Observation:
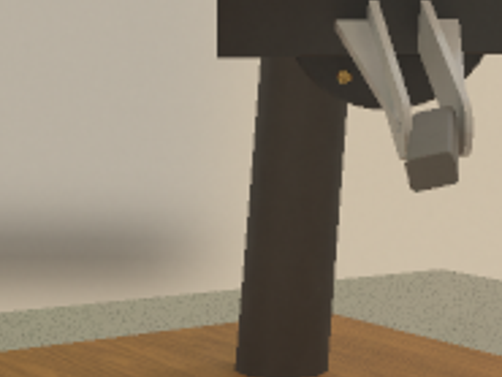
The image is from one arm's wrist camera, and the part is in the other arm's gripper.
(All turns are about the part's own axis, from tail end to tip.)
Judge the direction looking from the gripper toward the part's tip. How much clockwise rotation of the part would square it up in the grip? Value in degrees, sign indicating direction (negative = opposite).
-15
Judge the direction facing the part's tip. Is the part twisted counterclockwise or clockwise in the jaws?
counterclockwise
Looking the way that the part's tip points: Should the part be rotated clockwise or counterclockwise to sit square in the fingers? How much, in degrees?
counterclockwise, 15°
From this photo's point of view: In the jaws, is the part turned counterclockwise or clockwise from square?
counterclockwise
